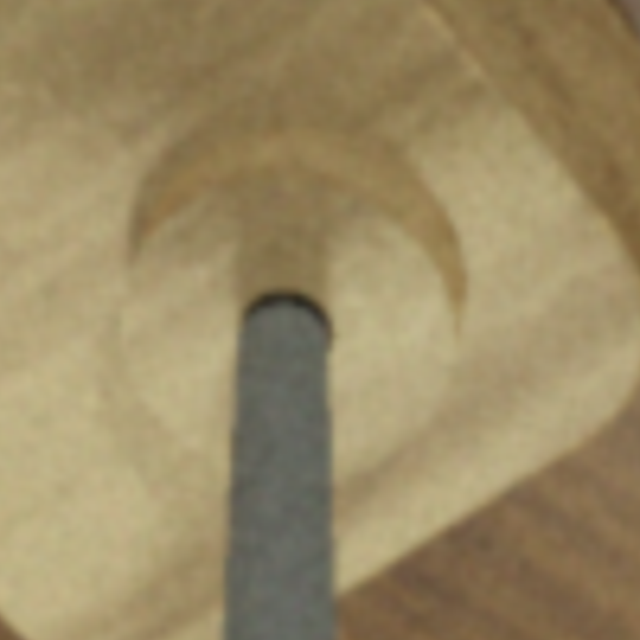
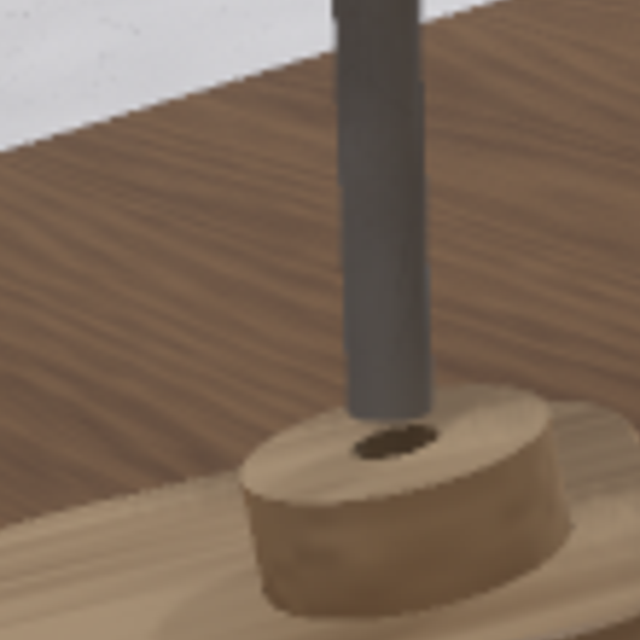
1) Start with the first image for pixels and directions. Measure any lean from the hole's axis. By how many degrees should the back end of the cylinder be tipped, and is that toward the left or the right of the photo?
5°, toward the left.

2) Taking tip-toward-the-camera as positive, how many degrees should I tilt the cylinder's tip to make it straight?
7 degrees
